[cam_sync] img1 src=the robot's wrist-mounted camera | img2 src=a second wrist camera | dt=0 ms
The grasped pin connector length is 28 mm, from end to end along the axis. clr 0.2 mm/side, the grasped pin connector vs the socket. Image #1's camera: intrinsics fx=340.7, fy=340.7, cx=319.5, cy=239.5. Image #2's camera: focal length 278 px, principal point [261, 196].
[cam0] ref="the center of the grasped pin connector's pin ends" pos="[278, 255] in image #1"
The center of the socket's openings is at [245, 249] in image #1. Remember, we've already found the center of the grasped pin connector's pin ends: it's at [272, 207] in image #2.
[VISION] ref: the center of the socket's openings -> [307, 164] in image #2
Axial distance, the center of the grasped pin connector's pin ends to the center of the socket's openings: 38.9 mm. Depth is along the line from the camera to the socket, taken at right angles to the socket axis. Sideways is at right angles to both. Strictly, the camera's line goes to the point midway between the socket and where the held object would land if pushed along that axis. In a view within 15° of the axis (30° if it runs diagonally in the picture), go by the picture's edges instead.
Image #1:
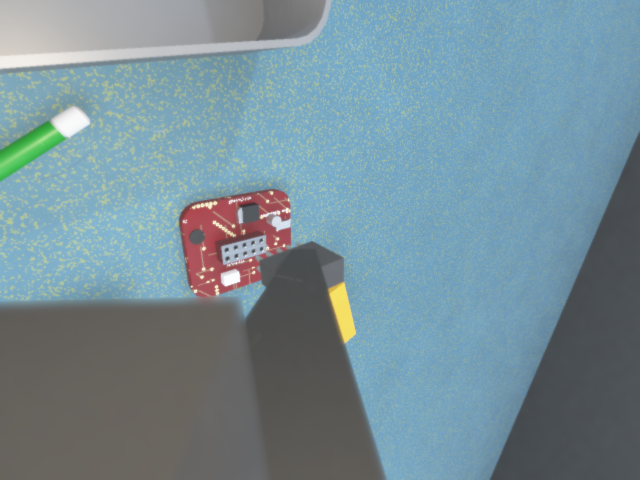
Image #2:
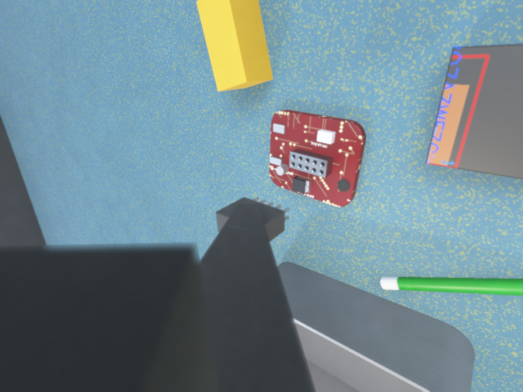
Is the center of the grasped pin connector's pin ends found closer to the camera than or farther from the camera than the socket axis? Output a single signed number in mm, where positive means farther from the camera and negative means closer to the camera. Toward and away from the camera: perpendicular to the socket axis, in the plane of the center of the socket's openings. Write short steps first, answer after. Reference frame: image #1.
Image #1: leading end at [278, 255], socket at [245, 249]
Image #2: leading end at [272, 207], socket at [307, 164]
Let g be the gap along the axis, d the offset away from image #1's camera, and s the offset downward in image #1
s ≈ -6.8 mm
In image #1 it looks 12.9 mm out along the axis: 0.57 g + 0.82 d + 0.03 s = 12.9
In image #2 it looks 11.8 mm across the axis (down is positive): -0.99 d - 0.11 s = 11.8
Solving: g = 39.0 mm, d = -11.2 mm
Final answer: -11.2
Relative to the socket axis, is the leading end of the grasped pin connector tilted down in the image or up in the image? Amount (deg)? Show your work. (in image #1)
Leading end at [278, 255]
10 mm back along its center line: [291, 264]
If it were straight, that would be at [291, 264]
The difference has a component of 0.0 px down in the image
At about 2.41 px/mm, that's 0.0 / 2.41 = 0.0 mm
Its rear end leans asin(0.0 / 10) = 0° that way
Final answer: 0°
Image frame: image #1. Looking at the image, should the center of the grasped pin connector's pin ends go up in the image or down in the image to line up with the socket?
Down
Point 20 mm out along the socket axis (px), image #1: [263, 263]
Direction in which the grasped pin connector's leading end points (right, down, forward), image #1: [-0.62, -0.32, 0.71]
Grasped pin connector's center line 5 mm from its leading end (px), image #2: [266, 211]
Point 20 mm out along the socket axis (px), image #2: [289, 173]
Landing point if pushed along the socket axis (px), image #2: [309, 184]
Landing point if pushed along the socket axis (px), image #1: [238, 228]
